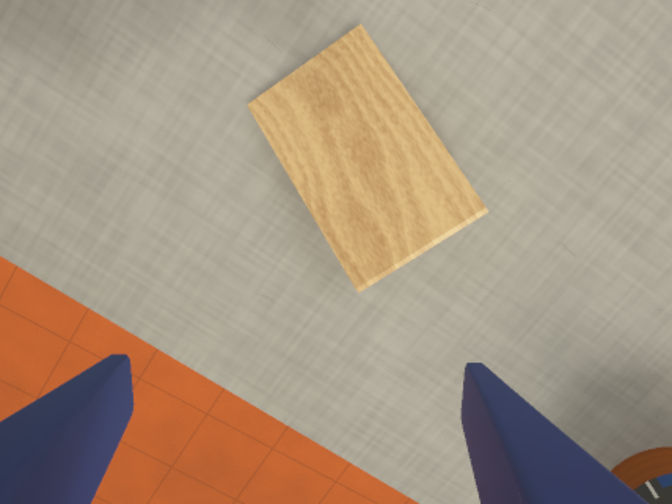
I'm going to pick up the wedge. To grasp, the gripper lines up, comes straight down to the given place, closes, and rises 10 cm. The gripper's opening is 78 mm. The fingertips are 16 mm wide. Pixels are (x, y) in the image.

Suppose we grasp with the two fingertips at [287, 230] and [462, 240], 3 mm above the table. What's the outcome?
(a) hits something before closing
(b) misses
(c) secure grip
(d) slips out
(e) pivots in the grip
d
